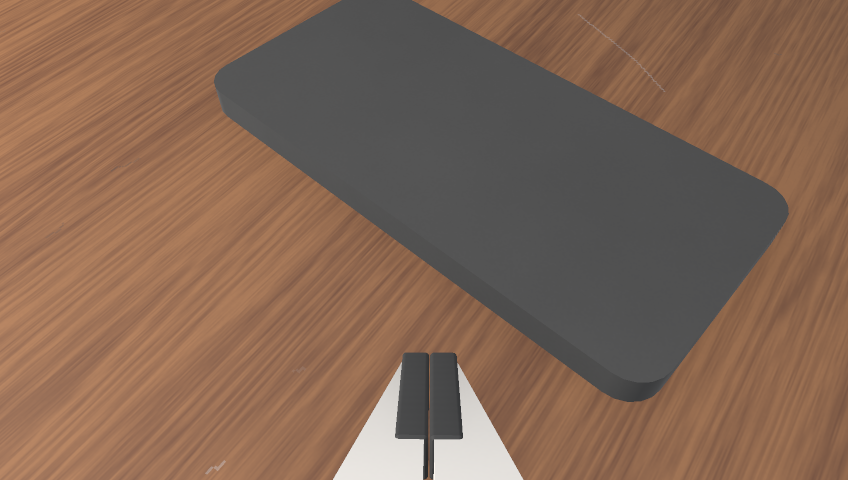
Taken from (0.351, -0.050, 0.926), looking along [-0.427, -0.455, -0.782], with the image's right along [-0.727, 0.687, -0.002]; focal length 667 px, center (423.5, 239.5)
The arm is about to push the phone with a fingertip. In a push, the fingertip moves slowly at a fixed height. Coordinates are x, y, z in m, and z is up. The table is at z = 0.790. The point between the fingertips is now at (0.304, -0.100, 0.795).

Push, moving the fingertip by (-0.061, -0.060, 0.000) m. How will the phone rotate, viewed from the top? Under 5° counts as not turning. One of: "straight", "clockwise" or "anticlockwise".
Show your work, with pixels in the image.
The push goes from (429, 370) to (437, 110).
In the image, it goes mostly up.
The center of mass is at (474, 146).
The push's line passes left of the center of mass.
Pushing up, left of the center of mass, turns it clockwise.
Answer: clockwise

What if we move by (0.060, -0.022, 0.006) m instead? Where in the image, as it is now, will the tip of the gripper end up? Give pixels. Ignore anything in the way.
(118, 476)

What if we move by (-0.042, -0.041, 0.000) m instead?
(438, 176)
